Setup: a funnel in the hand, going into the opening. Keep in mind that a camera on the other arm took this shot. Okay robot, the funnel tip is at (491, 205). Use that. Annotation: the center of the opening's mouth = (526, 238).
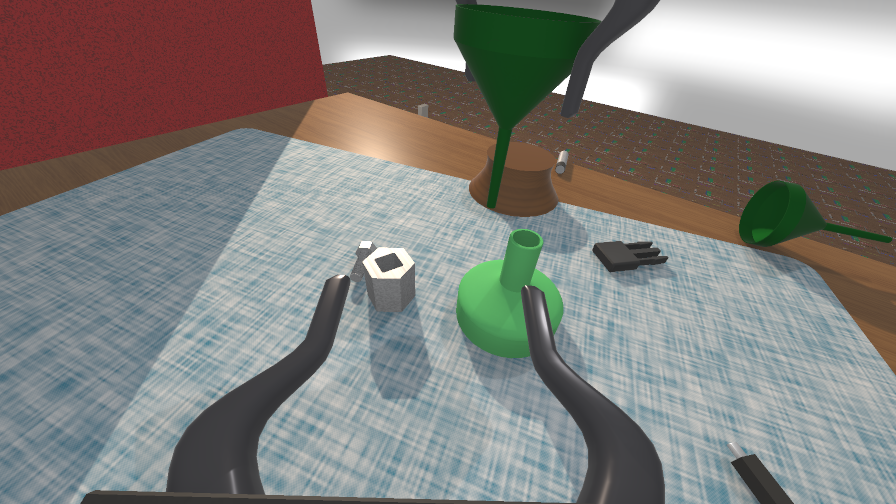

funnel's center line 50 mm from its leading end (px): (509, 109)
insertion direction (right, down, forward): [-0.07, 0.75, 0.66]
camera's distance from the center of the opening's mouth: 16.2 cm
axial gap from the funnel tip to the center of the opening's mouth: 3.5 mm

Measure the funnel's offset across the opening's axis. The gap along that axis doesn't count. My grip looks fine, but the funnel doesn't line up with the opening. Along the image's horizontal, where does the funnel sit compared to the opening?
To the left of it.

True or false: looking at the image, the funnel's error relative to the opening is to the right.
False

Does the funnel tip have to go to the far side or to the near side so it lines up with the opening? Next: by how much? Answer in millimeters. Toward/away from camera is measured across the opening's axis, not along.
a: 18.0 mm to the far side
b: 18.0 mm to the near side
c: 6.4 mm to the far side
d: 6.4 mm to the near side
b
